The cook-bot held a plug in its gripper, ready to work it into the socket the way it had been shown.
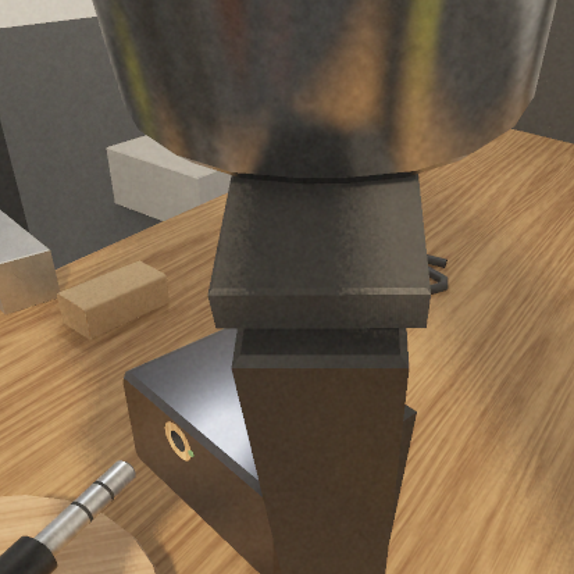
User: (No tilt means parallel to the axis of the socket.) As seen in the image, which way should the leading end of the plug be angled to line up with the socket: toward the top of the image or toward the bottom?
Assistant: bottom
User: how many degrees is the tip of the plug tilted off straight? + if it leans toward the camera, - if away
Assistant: -14°
